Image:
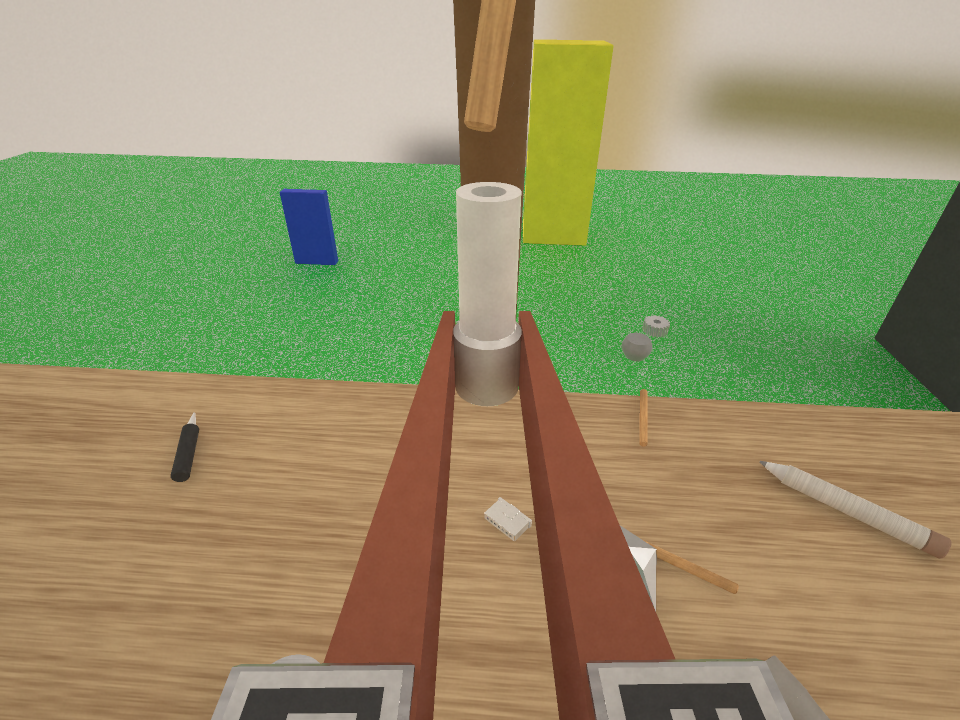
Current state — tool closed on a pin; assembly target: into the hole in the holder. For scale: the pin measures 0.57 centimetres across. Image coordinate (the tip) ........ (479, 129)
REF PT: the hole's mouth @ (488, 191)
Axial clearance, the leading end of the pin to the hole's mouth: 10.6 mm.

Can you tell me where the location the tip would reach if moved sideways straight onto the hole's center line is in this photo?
(489, 131)
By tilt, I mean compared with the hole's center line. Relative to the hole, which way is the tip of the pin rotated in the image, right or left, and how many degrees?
Left, 9 degrees
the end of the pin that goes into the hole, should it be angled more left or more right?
right
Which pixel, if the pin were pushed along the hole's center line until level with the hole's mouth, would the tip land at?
(479, 188)
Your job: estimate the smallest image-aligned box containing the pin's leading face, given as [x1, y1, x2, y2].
[467, 126, 491, 131]
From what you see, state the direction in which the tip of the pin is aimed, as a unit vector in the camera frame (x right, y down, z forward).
[-0.17, 0.95, 0.27]
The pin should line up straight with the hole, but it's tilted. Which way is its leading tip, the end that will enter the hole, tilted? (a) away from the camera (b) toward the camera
b
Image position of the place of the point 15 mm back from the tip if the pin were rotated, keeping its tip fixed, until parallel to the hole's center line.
(479, 29)
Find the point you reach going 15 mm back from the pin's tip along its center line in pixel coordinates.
(493, 35)
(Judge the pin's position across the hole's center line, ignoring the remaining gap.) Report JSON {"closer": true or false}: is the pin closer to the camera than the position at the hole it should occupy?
{"closer": false}
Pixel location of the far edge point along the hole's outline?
(488, 186)
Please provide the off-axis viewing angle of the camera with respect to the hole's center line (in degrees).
73 degrees
